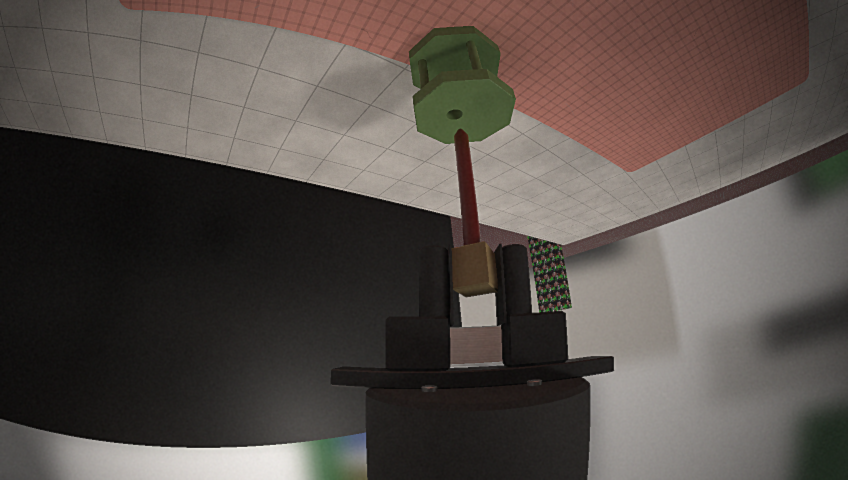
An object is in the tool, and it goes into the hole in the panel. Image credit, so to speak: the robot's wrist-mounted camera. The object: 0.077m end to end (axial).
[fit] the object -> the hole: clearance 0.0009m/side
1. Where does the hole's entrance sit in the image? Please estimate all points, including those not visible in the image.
(454, 114)
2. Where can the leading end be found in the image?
(460, 130)
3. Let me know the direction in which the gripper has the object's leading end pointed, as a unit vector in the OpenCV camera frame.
[-0.02, -0.91, 0.42]
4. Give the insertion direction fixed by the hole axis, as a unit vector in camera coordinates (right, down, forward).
[-0.08, -0.95, 0.31]
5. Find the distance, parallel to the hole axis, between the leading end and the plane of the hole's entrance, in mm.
17.5 mm
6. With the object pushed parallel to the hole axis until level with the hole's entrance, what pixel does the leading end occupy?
(455, 103)
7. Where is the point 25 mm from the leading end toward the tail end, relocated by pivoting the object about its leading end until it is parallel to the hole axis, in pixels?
(467, 176)
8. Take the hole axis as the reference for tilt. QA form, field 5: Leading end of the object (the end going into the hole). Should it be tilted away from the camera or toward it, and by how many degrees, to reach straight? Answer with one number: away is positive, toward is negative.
-7°
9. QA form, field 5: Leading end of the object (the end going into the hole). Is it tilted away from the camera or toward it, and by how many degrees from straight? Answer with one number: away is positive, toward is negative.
7°
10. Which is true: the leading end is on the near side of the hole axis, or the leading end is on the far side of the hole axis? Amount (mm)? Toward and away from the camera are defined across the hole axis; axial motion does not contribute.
8.9 mm to the near side
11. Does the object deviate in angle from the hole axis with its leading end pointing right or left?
right
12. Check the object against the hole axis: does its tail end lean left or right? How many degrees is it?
2 deg left
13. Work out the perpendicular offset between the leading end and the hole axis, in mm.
9.1
